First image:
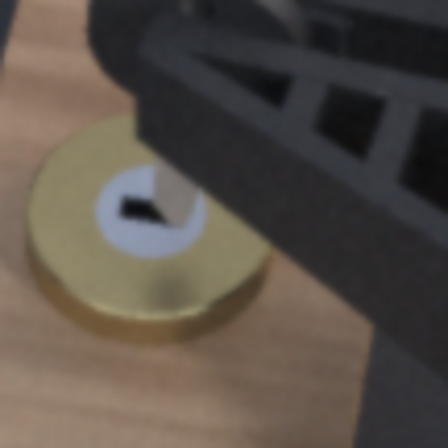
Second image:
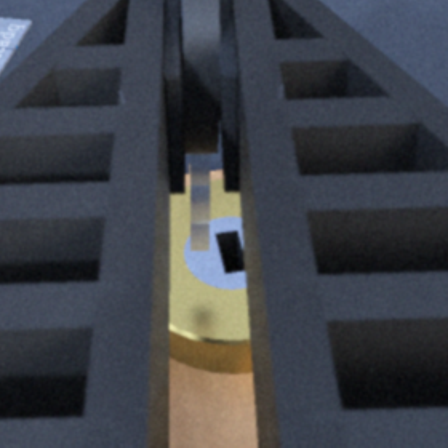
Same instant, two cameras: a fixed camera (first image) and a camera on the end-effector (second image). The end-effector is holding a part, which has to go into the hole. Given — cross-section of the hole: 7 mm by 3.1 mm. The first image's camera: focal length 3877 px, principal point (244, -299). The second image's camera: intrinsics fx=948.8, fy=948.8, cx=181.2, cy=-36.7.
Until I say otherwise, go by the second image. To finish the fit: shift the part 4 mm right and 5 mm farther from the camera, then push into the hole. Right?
Not yet. Roll the part 8.5 degrees counterclockwise, as seen from its back end. Then make that move, and guide it straight in.
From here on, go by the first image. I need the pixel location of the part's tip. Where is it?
(181, 218)
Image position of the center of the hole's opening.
(151, 211)
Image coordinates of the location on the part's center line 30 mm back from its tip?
(196, 43)
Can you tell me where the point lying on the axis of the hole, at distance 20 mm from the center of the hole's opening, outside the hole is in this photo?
(156, 102)
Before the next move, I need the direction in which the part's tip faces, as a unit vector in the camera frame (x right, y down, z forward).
[-0.06, 0.69, 0.72]
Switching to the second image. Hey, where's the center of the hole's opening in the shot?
(231, 251)
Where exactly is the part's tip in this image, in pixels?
(200, 244)
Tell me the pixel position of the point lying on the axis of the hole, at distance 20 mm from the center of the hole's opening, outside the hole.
(229, 130)
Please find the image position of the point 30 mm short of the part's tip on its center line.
(199, 42)
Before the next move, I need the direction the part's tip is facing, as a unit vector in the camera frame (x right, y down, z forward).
[0.01, 0.86, 0.51]
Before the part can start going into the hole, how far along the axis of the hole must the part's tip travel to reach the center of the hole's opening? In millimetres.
6 mm
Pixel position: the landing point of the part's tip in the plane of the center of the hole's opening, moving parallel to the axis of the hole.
(201, 280)
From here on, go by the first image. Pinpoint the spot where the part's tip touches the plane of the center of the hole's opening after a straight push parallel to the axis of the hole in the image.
(179, 251)
